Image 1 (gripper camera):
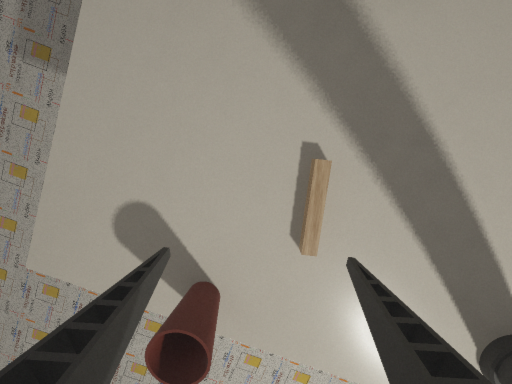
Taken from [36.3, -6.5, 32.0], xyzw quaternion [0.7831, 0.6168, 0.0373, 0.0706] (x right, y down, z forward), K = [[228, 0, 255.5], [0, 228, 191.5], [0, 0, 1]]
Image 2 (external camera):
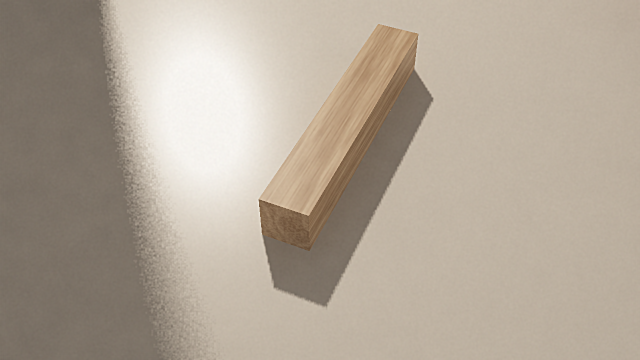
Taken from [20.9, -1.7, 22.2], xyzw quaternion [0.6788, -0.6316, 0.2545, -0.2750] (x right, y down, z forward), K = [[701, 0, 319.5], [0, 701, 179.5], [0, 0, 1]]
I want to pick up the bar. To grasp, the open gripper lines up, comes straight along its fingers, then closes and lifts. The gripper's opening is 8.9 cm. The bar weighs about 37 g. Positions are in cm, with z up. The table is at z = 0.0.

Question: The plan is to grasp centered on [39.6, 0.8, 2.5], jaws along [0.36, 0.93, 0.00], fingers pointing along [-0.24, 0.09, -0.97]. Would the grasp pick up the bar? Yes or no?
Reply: No
